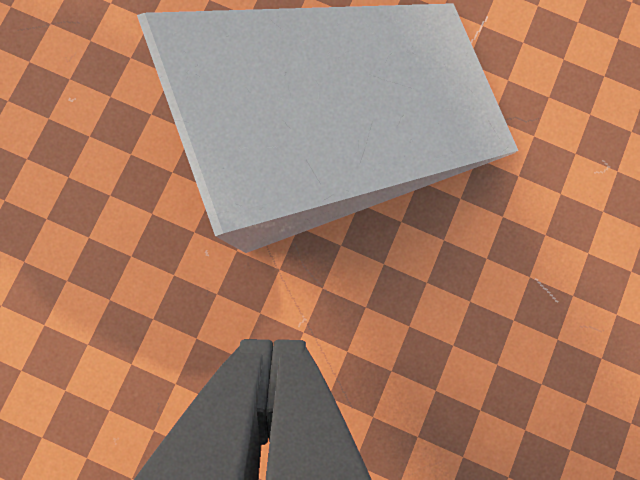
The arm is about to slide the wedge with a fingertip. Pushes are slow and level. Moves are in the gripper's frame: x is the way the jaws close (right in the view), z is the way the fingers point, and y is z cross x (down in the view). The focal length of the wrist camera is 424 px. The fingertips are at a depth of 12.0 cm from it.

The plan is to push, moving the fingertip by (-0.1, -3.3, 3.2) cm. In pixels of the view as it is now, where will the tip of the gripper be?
(276, 196)

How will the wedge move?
It slides, and turns clockwise by about 10° (seen from above).
